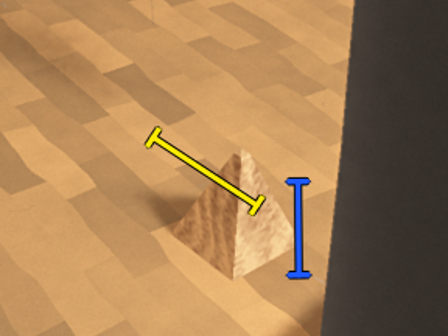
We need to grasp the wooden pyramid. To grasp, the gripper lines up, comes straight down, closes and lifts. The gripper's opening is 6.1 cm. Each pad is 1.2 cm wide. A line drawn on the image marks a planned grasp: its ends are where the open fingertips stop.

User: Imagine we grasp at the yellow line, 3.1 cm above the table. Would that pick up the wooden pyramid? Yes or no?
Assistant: Yes
